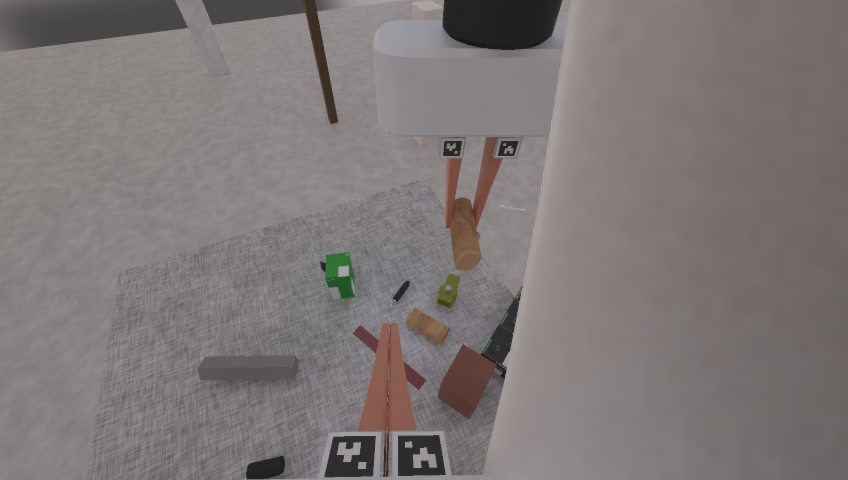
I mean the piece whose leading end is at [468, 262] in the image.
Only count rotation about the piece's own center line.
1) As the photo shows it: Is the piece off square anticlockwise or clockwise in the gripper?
Clockwise
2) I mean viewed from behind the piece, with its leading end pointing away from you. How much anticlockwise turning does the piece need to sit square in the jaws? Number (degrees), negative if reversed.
-11
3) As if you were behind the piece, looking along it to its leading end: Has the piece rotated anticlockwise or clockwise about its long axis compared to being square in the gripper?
Anticlockwise
